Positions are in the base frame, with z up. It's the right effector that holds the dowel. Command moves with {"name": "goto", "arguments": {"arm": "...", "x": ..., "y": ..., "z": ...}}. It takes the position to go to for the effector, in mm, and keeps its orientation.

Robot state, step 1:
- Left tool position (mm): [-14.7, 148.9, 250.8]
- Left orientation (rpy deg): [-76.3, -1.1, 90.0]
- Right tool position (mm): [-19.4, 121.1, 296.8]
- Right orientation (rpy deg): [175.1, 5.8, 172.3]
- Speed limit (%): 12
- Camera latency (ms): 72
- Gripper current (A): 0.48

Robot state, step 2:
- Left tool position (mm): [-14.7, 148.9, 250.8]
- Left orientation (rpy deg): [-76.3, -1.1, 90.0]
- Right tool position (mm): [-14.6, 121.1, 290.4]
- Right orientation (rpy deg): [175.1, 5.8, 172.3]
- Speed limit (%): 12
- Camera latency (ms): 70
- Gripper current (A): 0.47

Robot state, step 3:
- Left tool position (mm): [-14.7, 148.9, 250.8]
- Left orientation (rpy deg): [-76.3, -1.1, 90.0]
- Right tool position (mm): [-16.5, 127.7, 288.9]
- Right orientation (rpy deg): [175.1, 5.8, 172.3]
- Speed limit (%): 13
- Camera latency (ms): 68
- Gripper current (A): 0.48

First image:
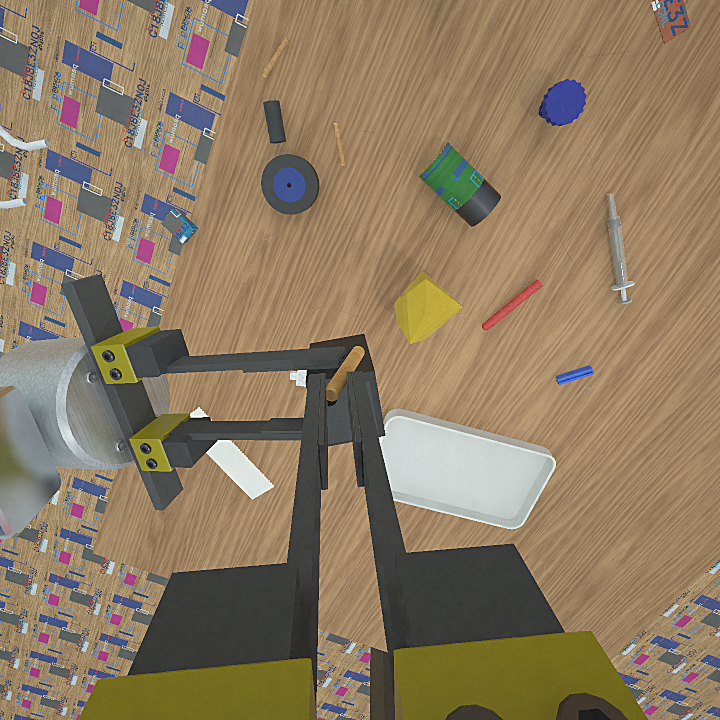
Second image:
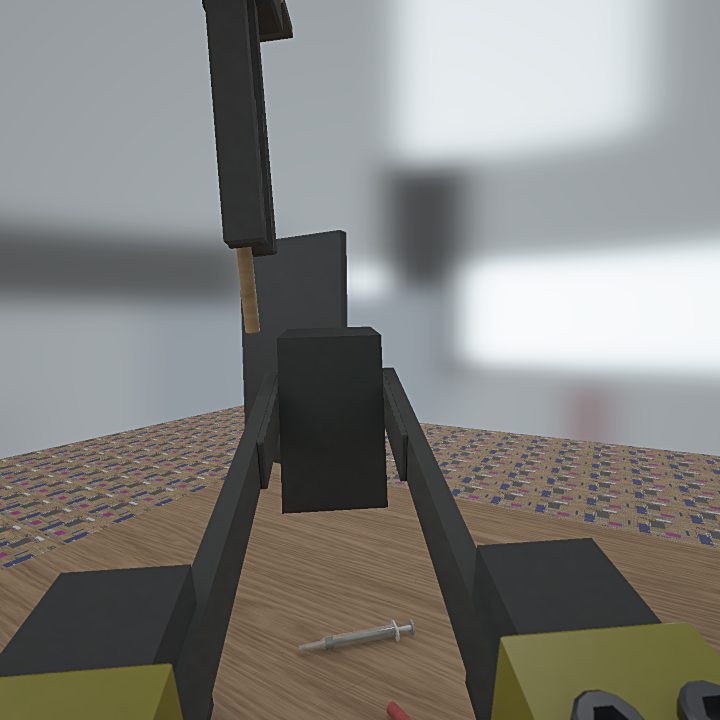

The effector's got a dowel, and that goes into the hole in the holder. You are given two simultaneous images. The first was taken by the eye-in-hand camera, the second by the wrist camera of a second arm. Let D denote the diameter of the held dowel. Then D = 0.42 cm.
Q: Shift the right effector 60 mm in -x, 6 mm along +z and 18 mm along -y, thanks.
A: {"name": "goto", "arguments": {"arm": "right", "x": -76.5, "y": 109.7, "z": 294.9}}
